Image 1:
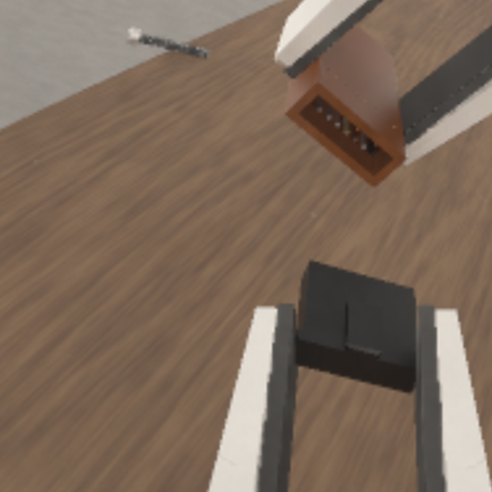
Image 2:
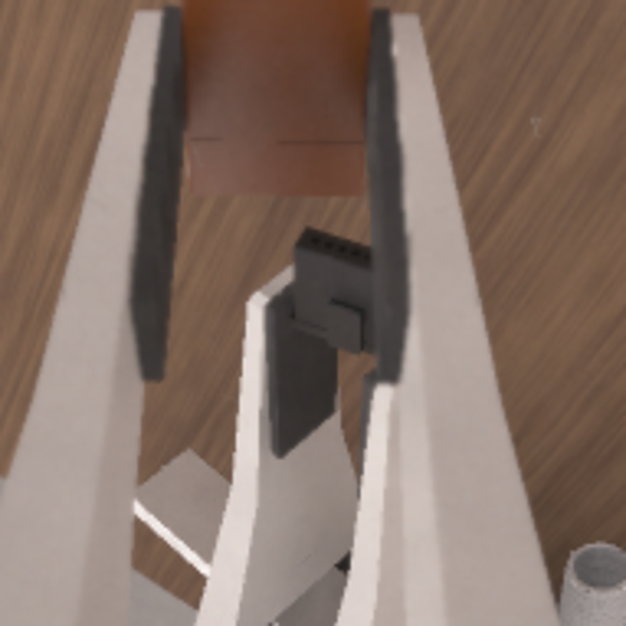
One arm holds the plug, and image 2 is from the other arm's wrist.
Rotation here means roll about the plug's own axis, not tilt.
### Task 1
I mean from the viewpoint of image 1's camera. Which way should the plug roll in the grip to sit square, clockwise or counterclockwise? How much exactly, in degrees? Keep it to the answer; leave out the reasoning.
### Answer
Counterclockwise, 19°
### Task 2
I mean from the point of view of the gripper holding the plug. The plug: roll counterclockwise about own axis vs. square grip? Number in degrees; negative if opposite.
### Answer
-19
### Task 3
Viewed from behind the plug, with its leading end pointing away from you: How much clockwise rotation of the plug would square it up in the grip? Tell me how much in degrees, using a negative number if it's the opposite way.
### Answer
-19
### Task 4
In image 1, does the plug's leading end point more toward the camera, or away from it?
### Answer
Away
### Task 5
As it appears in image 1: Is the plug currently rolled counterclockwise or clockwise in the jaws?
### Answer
Clockwise
